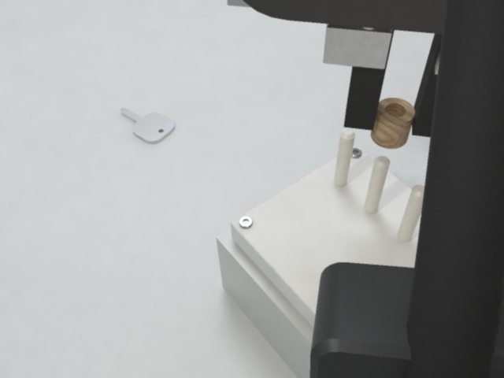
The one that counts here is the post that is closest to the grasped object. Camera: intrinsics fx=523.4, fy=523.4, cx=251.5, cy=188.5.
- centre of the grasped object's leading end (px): [388, 136]
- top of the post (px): [382, 159]
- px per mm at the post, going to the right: 2.3
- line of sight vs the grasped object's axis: 47°
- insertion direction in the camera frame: [0.02, 0.64, 0.77]
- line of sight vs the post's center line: 44°
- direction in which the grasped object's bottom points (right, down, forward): [0.02, 0.64, 0.77]
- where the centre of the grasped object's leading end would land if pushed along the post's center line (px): [384, 154]

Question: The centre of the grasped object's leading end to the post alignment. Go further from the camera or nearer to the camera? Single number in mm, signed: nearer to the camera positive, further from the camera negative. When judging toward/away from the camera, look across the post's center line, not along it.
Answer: 3.1

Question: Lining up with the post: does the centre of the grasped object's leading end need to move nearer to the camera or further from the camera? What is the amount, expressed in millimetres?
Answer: 3.1 mm nearer

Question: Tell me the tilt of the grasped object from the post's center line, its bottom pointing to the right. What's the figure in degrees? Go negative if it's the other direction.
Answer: 0
